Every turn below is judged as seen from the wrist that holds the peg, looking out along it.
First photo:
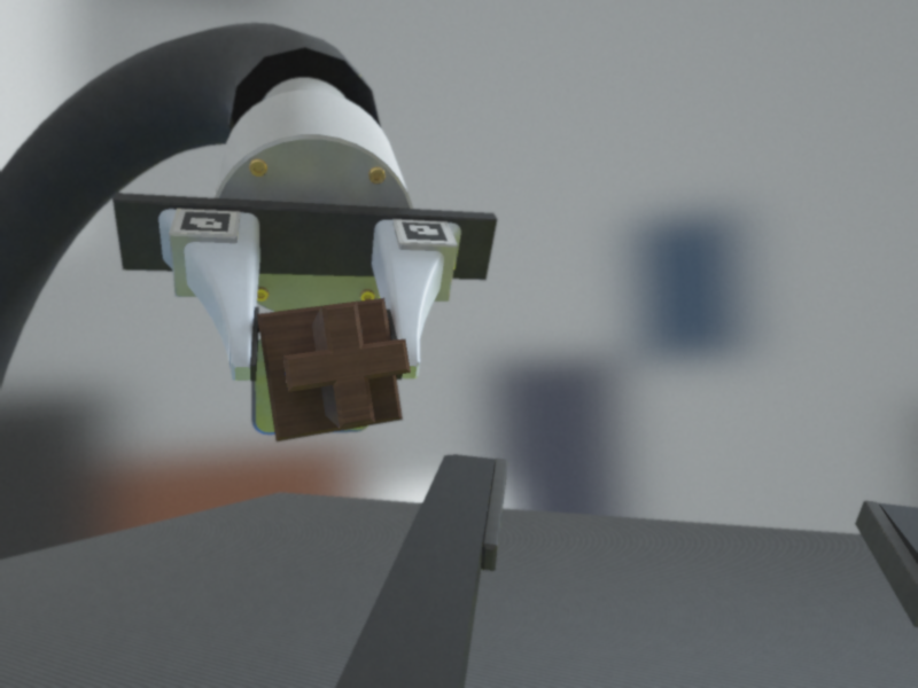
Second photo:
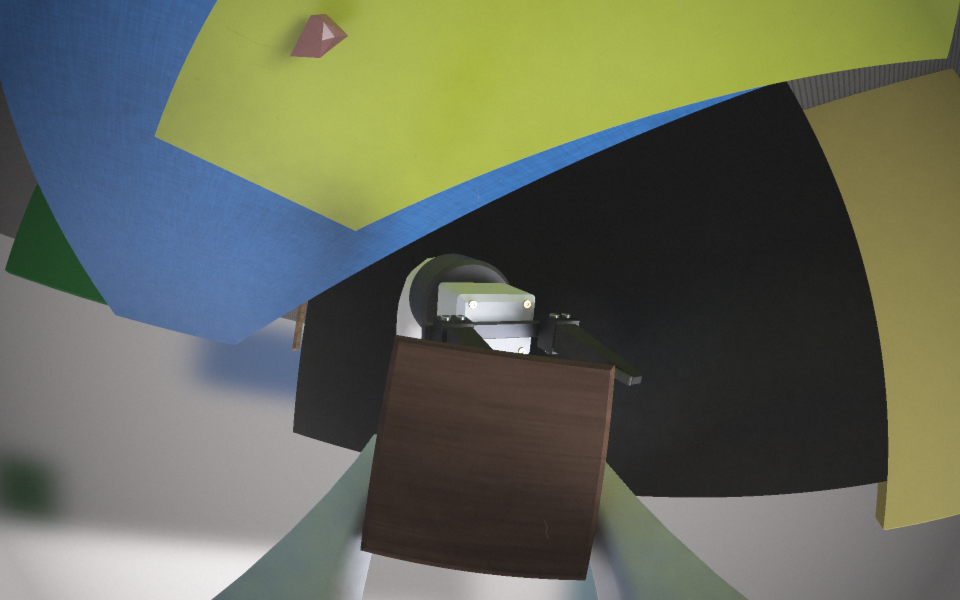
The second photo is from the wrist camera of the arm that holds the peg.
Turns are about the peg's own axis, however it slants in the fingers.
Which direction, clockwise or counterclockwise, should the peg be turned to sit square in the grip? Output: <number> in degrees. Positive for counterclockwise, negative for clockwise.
8

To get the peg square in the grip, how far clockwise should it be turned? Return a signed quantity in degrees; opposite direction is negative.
-8
